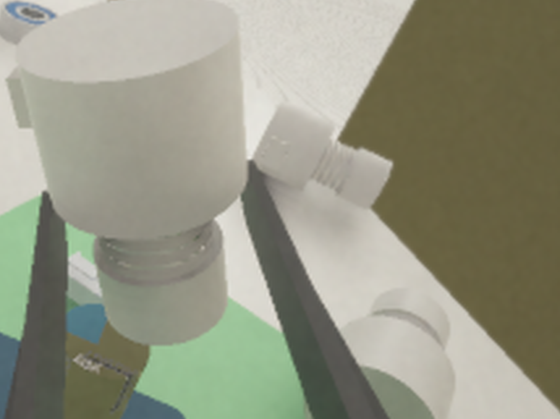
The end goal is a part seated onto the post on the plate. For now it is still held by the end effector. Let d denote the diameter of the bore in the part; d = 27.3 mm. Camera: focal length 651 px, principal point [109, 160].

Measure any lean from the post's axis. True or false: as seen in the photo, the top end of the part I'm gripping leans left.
True
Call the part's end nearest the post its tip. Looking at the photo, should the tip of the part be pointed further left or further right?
It should be pointed further left.
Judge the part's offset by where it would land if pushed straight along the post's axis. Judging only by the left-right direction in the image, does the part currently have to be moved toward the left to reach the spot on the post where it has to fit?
Yes
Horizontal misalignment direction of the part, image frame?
right
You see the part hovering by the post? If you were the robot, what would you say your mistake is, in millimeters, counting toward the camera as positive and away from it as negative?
-7.8 mm
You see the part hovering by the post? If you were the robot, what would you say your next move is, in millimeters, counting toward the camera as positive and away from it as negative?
+7.8 mm
